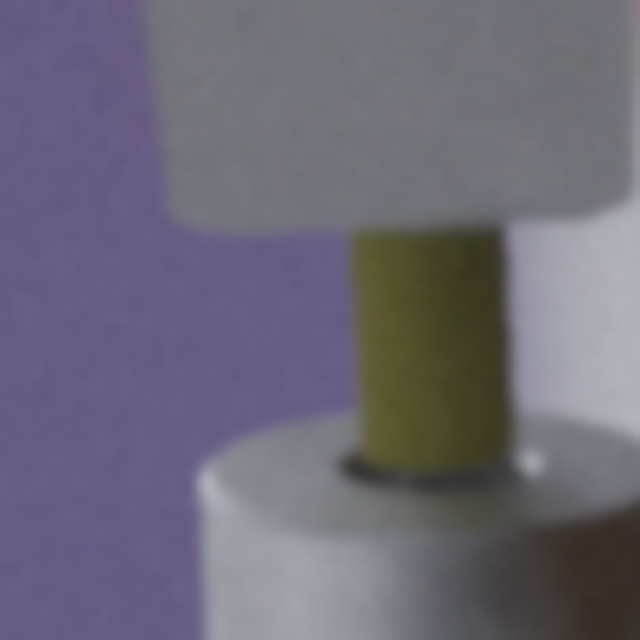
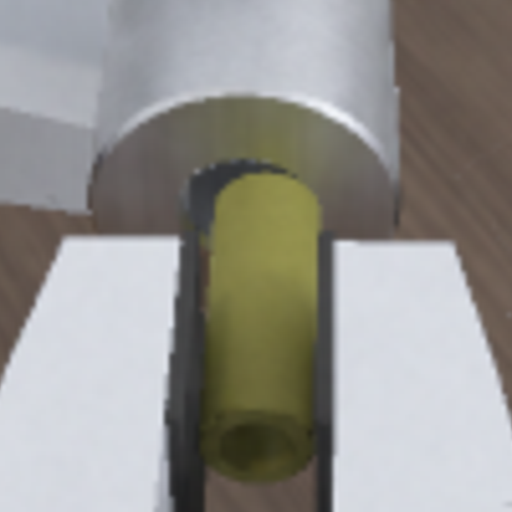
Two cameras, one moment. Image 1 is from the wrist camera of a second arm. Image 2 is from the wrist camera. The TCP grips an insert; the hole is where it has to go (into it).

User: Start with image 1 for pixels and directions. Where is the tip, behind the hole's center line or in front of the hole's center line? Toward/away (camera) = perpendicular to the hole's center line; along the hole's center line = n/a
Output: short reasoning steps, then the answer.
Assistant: Image 1: tip at (438, 448), hole at (438, 464)
Image 2: tip at (267, 212), hole at (244, 209)
Let g be the gap along the axis, d the offset away from image 1's camera, and s the offset to the right in image 1
s ≈ 0.0 mm
In image 1 it looks 0.7 mm out along the axis: 0.96 g + 0.27 d = 0.7
In image 2 it looks 1.4 mm across the axis (right is positive): 1.0 d + 0.08 s = 1.4
Solving: g = 0.3 mm, d = 1.4 mm
So: behind
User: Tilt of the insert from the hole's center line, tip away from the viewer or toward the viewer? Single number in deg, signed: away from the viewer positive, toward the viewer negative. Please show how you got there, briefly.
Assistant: Tip at (438, 448)
10 mm back along its center line: (426, 212)
If it were straight, that would be at (436, 211)
The difference has a component of 0.7 px toward the viewer
At about 4.21 px/mm, that's 0.7 / 4.21 = 0.2 mm
Its back end leans asin(0.2 / 10) = 1° that way, so its tip points away from the viewer
So: 1
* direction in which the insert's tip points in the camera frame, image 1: [0.04, 0.96, 0.28]
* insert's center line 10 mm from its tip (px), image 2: (261, 326)
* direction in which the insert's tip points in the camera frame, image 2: [0.01, -0.58, 0.81]
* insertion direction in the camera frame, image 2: [-0.01, -0.62, 0.79]
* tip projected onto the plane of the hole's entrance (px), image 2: (267, 209)
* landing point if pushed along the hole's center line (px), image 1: (438, 455)
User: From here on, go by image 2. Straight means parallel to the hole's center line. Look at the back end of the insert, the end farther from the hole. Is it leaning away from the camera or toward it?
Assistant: Toward it
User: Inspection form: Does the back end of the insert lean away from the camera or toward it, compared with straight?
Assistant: The back end leans 2° toward the camera.
